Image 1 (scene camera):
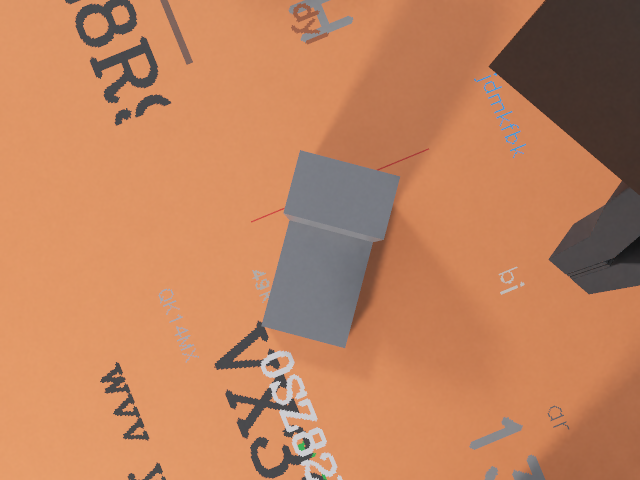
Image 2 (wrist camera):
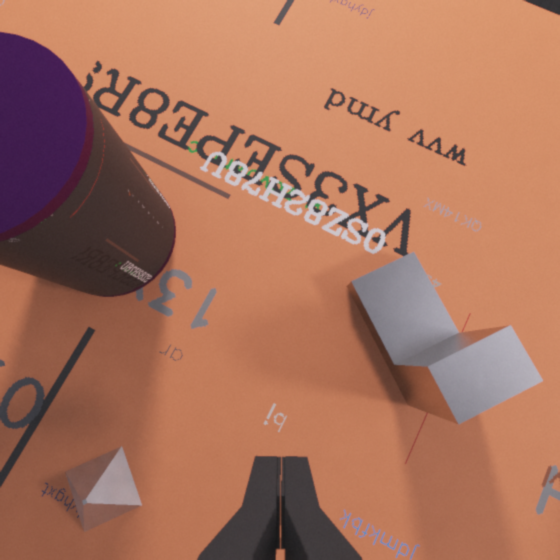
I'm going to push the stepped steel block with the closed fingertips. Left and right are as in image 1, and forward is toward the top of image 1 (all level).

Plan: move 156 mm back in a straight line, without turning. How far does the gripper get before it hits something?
About 102 mm
